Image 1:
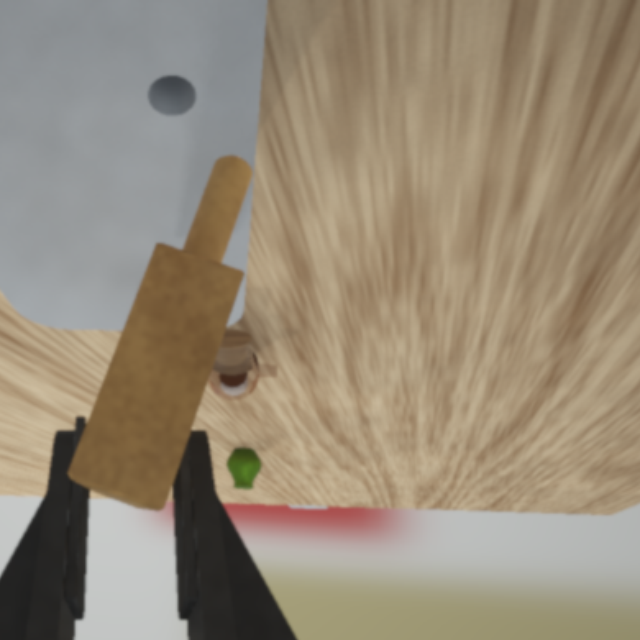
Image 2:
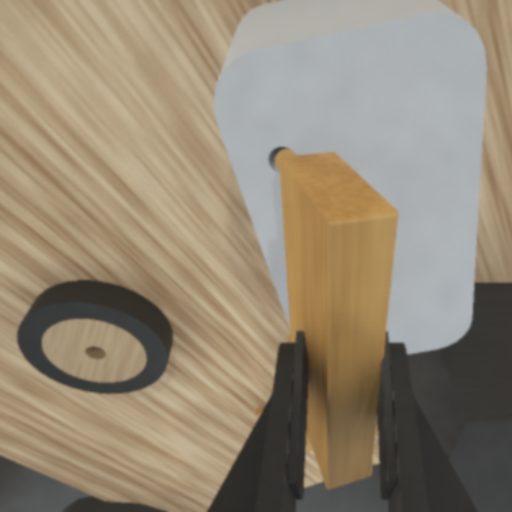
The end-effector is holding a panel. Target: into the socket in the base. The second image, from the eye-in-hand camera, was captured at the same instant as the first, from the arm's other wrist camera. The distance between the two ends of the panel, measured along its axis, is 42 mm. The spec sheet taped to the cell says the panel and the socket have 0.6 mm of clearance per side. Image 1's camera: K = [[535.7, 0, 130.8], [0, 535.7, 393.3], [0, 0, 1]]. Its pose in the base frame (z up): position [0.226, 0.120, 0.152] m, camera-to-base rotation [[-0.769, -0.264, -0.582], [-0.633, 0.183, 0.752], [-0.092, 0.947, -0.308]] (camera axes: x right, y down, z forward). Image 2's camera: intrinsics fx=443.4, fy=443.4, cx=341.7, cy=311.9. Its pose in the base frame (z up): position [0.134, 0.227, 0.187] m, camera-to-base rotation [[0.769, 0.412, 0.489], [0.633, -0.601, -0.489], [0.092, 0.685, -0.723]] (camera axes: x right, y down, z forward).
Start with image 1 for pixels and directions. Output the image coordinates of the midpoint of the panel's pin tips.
(204, 255)

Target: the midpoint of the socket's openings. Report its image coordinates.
(184, 216)

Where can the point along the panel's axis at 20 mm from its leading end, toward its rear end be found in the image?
(164, 365)

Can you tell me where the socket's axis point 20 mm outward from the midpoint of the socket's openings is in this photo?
(176, 325)

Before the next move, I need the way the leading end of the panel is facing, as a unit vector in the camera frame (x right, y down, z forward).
[0.34, -0.92, 0.20]

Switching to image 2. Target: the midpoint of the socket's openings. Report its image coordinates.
(306, 249)

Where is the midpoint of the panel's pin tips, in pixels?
(291, 260)

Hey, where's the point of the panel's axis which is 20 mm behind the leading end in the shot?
(316, 308)

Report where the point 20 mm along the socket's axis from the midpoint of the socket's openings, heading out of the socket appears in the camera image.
(309, 303)

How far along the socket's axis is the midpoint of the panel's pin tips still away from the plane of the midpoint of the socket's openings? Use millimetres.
6.2 mm

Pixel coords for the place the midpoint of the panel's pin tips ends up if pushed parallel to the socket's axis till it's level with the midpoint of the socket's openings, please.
(291, 245)

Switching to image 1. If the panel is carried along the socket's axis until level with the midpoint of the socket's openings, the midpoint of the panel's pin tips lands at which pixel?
(206, 223)

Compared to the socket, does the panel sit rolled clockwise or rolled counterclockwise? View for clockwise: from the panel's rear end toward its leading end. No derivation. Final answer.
clockwise

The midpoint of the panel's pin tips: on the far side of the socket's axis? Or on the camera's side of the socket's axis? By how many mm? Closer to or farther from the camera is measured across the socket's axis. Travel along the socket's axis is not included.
1.8 mm to the far side

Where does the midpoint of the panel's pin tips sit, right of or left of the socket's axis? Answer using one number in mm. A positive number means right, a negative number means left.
3.7

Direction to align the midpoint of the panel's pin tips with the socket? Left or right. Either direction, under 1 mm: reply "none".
left

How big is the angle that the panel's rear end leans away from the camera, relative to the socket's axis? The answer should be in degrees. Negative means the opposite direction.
4

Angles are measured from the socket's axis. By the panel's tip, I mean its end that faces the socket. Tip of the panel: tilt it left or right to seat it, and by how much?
Left by 15°

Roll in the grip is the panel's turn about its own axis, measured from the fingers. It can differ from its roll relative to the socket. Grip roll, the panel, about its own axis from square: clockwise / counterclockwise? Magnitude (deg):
1° clockwise
